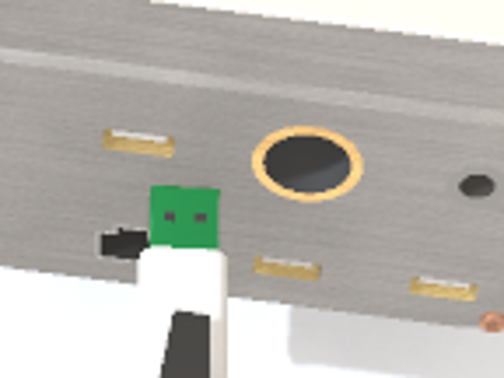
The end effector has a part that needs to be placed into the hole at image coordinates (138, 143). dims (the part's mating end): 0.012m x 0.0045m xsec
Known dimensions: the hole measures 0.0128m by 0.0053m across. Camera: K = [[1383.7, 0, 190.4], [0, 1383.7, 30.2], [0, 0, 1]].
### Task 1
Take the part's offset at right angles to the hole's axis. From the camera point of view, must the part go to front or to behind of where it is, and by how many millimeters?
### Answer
To front, 5.0 mm
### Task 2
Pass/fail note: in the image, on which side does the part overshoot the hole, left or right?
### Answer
Right
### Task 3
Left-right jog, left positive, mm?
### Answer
9.4 mm
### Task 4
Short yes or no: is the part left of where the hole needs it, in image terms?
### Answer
No
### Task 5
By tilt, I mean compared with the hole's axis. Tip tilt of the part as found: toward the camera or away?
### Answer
As found, the tip is tilted 19° toward the camera.
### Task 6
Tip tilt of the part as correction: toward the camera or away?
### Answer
As correction, the tip should be tilted 19° away from the camera.
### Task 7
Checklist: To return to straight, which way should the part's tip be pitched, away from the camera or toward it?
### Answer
The tip should be pitched 19° away from the camera.
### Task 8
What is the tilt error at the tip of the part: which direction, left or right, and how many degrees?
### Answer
Left, 7°
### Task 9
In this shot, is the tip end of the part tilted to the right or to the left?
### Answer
It's tilted to the left.
